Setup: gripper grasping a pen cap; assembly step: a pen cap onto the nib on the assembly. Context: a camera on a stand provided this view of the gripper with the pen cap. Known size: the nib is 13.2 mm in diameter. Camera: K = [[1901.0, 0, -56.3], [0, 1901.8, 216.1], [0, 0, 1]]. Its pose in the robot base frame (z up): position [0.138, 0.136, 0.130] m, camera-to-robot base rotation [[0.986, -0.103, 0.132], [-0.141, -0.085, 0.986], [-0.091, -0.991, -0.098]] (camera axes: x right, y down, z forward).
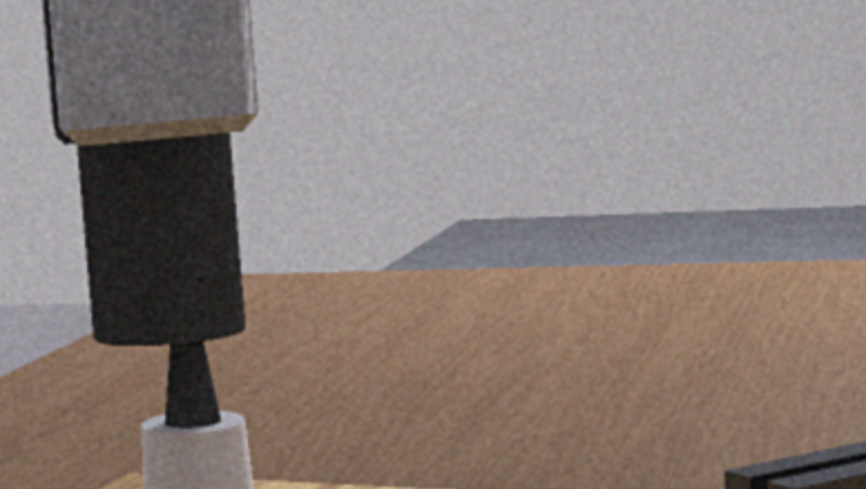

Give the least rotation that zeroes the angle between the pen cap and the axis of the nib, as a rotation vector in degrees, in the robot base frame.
[2, 0, 0]

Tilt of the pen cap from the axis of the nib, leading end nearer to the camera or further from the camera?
Nearer

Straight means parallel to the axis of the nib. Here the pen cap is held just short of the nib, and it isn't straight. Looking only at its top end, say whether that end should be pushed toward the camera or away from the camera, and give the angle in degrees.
Toward the camera, 2.1°

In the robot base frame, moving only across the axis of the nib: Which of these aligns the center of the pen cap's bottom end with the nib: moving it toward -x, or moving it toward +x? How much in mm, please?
+x, 2 mm

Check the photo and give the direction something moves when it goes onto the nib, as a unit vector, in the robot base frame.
[0.00, 0.00, -1.00]

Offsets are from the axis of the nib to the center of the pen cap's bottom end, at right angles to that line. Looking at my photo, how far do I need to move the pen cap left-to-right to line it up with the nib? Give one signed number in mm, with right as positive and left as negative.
+2 mm

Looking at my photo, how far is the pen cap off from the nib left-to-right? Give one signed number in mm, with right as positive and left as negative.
-2 mm
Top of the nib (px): (186, 343)
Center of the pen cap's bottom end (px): (169, 334)
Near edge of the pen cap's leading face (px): (169, 345)
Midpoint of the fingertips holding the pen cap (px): (146, 134)
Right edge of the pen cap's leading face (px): (246, 329)
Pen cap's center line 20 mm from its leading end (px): (155, 161)
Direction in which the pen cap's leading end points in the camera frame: [0.09, 0.99, 0.06]
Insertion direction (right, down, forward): [0.09, 0.99, 0.10]
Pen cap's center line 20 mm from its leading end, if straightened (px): (155, 161)
